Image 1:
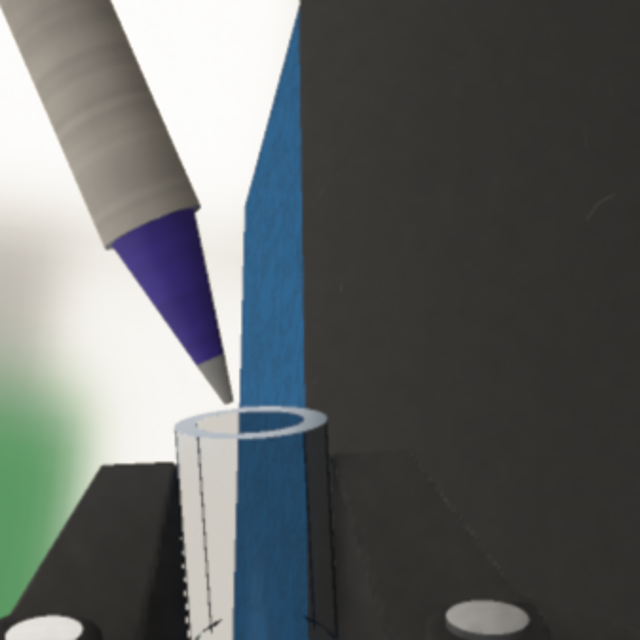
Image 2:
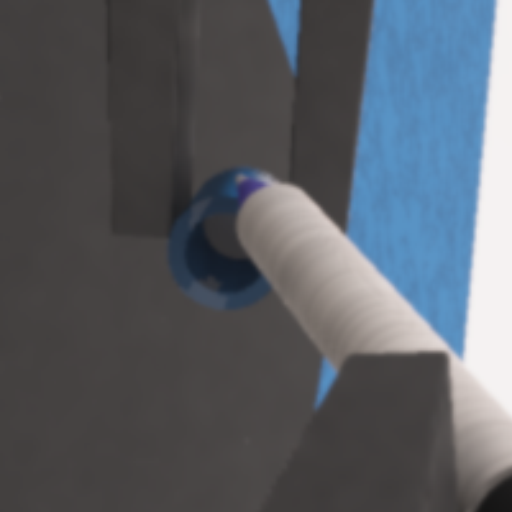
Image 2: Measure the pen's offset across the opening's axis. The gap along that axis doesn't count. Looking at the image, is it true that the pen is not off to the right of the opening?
No
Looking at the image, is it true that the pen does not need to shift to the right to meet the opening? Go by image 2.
Yes
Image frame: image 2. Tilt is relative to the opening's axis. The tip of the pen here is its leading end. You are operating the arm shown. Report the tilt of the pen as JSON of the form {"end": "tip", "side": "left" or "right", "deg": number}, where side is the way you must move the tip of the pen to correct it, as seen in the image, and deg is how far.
{"end": "tip", "side": "right", "deg": 19.4}
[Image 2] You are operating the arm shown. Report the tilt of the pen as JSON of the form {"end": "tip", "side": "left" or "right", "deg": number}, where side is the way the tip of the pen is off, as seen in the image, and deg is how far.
{"end": "tip", "side": "left", "deg": 19.4}
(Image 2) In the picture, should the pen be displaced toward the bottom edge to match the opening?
Yes
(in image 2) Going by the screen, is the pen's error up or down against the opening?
The error is up on the screen.
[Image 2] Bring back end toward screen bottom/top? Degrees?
Toward screen top, 9.0°
